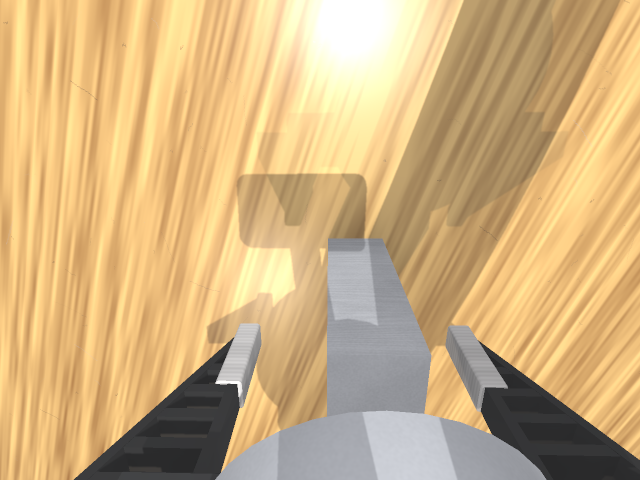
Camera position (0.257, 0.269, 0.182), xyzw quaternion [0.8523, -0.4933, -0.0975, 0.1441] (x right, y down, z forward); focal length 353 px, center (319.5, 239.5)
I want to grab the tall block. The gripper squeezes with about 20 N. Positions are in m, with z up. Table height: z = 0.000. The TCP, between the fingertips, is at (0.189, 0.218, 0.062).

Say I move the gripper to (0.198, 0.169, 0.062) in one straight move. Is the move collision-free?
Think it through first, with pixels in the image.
Path of the gripper's tip: (353, 335) to (466, 370)
Height above the table: 0.062 m to 0.062 m
After 0.029 m, a finger hits the tall block at (328, 347).
Answer: No

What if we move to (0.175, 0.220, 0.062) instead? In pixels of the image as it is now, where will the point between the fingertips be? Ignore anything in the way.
(331, 358)

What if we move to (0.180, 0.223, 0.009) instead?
(330, 285)

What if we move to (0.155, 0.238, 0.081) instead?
(263, 408)

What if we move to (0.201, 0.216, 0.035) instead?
(366, 284)

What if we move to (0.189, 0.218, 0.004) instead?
(346, 273)

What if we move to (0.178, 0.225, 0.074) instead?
(325, 367)
